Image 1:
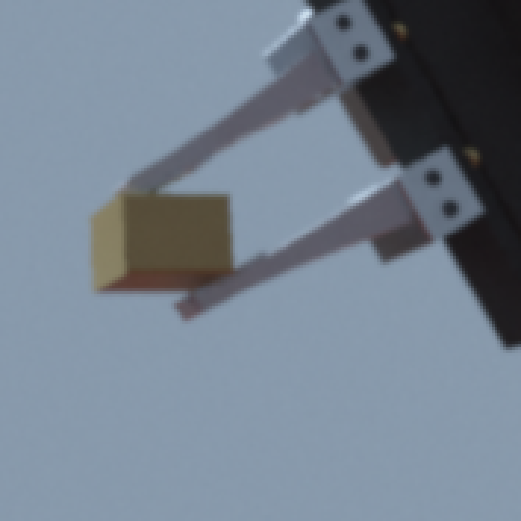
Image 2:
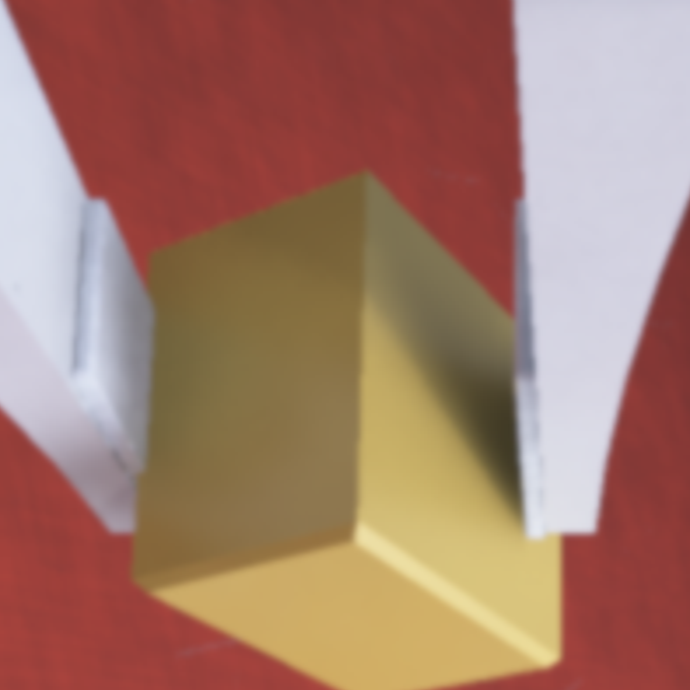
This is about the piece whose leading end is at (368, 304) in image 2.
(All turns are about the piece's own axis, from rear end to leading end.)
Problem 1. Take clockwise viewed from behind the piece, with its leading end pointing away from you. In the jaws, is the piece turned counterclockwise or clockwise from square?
Counterclockwise
